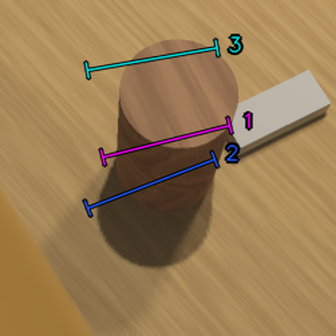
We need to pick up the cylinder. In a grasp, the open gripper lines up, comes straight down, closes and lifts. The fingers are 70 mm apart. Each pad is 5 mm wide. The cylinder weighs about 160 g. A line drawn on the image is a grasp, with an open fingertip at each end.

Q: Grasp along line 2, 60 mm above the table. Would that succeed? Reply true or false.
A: false
